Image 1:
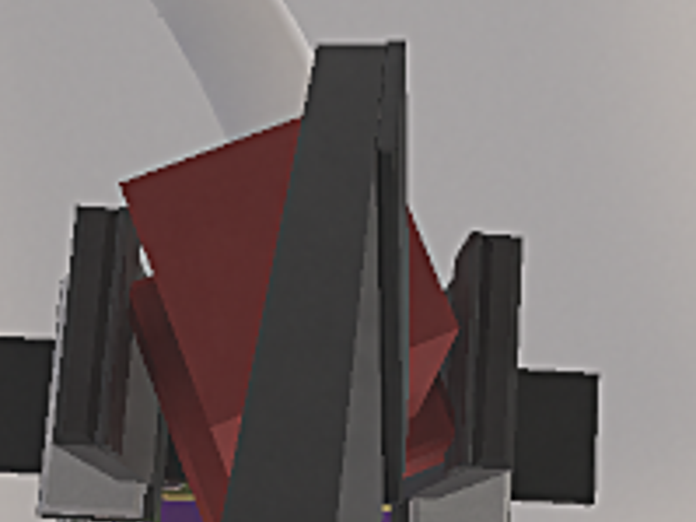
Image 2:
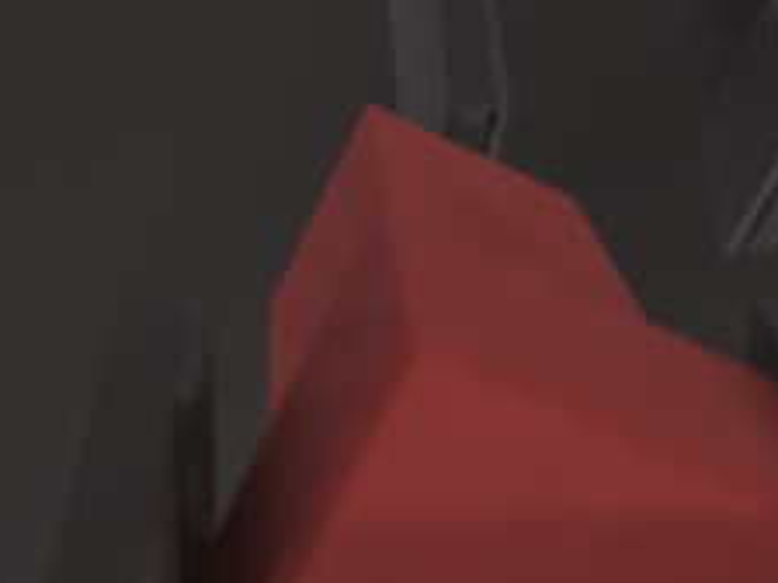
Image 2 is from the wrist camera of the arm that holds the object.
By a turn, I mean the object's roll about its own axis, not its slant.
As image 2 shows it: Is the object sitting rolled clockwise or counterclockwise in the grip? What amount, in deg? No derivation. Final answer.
Clockwise, 25°

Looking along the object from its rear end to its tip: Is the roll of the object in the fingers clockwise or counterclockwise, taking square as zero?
Clockwise

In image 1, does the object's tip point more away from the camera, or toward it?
Toward

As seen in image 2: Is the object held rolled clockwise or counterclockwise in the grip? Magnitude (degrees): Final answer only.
Clockwise, 25°
